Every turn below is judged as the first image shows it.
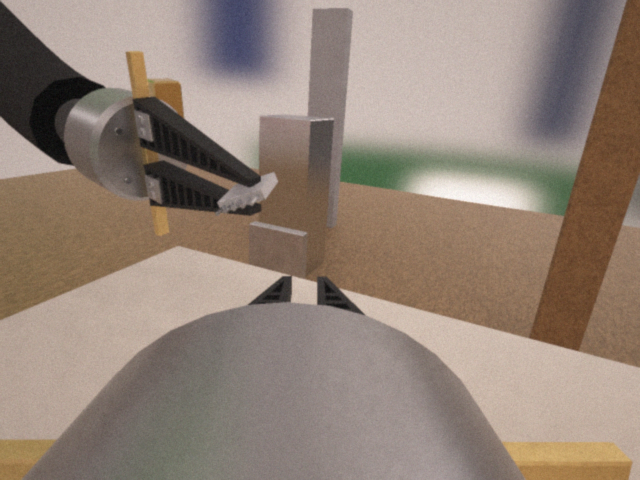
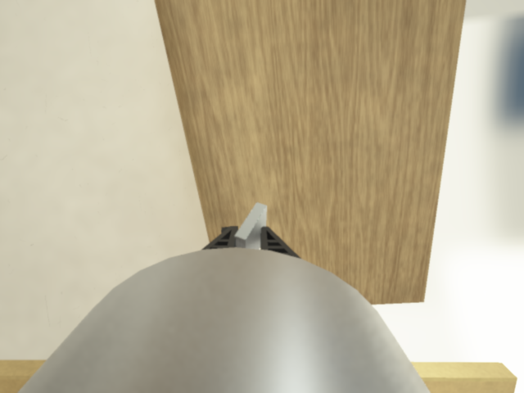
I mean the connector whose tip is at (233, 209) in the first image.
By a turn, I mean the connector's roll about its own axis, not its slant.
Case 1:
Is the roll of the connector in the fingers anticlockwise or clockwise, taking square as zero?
anticlockwise

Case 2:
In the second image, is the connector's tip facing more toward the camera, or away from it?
away

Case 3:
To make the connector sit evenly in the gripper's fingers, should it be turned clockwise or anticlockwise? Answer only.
clockwise
